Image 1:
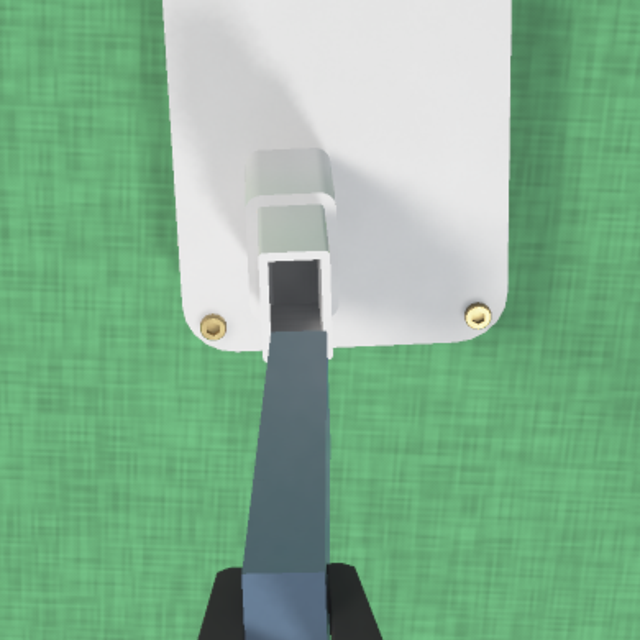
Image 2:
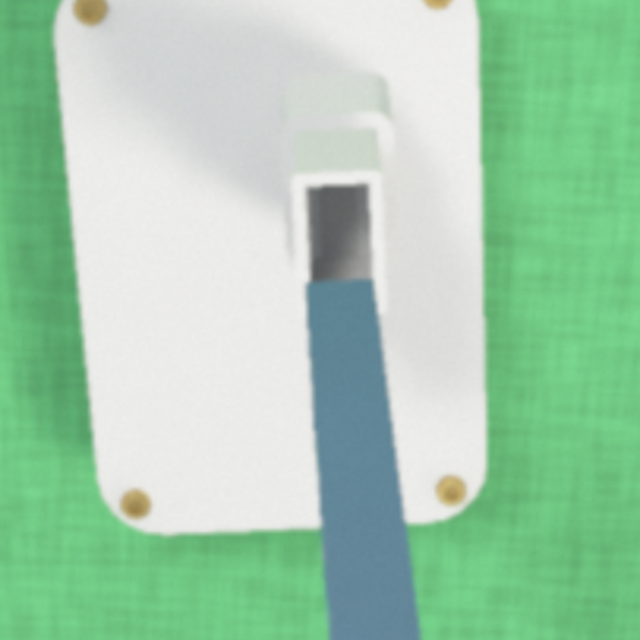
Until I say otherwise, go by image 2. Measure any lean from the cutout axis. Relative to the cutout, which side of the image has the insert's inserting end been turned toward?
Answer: Left
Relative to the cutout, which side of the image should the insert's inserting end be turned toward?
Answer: Right
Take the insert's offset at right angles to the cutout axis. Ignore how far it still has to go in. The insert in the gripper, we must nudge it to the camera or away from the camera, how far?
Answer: To the camera, 1 mm.
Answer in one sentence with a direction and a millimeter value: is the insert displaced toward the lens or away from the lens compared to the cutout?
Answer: It is displaced 1 mm away from the lens.
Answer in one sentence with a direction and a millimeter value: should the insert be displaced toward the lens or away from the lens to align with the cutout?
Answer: It should be displaced 1 mm toward the lens.
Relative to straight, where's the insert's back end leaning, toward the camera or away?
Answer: It's leaning away from the camera.
